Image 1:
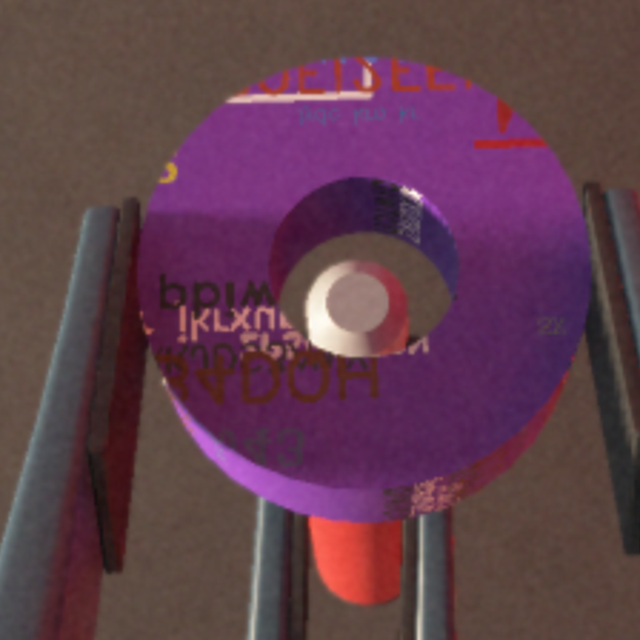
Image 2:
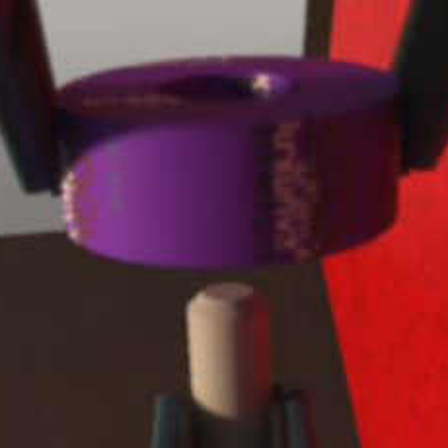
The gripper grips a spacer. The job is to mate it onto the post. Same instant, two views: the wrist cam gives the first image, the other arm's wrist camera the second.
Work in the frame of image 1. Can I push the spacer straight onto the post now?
No. Shift the spacer 5 mm away from the viewer. Then slide it straight on.
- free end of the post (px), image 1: (357, 302)
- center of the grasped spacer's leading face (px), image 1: (365, 316)
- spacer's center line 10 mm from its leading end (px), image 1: (364, 283)
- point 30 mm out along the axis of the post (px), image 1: (352, 198)
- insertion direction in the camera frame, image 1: [0.01, 0.31, 0.95]
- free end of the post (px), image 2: (227, 291)
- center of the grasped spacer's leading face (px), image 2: (232, 216)
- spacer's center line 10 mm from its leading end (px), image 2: (228, 131)
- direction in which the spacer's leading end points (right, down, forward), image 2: [0.03, 0.90, 0.43]
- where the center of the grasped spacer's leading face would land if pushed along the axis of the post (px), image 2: (236, 303)
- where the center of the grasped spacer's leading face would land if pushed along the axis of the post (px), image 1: (366, 347)

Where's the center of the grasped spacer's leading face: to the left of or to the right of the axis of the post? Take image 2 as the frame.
right

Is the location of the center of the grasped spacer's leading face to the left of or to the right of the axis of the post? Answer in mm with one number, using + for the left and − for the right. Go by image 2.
-1
